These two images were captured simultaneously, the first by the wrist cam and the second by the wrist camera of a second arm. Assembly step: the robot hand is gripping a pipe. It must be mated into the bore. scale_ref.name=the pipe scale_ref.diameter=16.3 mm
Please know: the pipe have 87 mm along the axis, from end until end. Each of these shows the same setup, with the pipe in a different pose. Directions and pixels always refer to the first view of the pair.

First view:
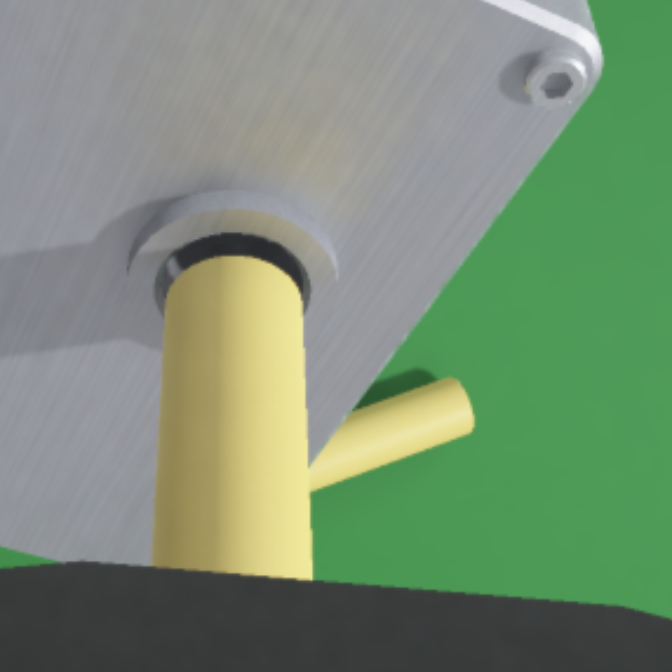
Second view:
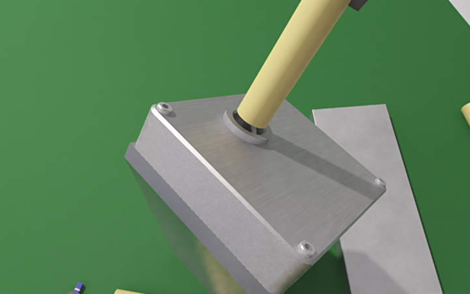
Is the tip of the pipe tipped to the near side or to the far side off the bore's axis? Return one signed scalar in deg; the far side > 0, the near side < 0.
0

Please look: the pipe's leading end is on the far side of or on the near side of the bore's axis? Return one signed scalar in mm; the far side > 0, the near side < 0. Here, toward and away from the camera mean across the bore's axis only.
-0.1

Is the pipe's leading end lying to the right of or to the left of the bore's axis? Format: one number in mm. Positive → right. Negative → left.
0.2

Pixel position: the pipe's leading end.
(233, 308)

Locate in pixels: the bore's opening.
(232, 292)

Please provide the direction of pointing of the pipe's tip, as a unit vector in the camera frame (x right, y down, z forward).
[0.00, -0.77, 0.64]

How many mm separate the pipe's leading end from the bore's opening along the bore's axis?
2.8 mm

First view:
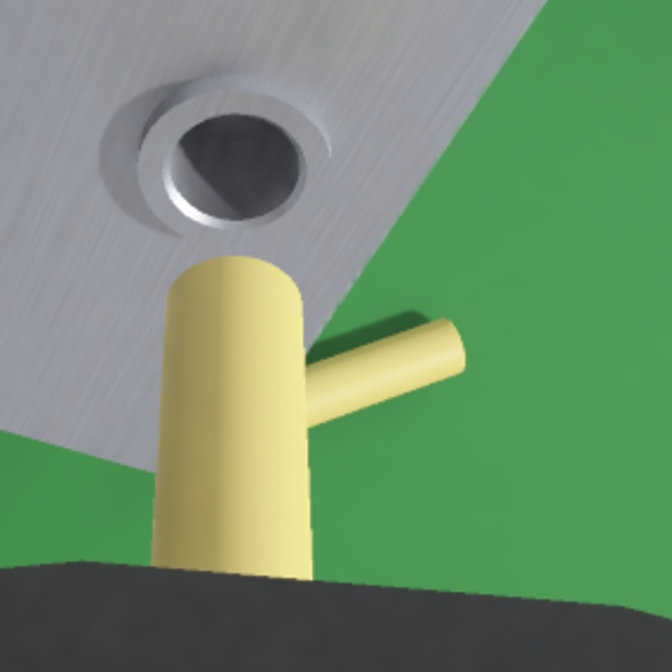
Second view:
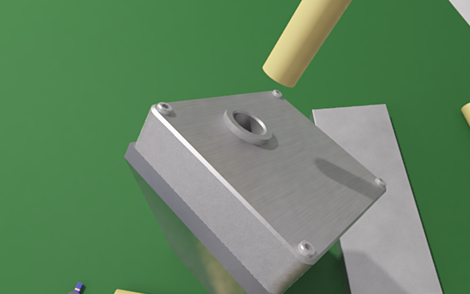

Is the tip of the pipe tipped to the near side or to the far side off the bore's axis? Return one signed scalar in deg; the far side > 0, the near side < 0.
0

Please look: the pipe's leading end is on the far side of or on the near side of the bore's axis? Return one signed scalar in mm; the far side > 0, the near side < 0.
0.0

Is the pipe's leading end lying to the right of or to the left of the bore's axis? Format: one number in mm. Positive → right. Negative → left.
0.0

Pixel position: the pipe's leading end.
(233, 308)

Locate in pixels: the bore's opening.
(234, 173)

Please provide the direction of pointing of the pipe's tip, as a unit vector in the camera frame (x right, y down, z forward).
[0.00, -0.77, 0.64]

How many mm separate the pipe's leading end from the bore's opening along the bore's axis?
25.6 mm
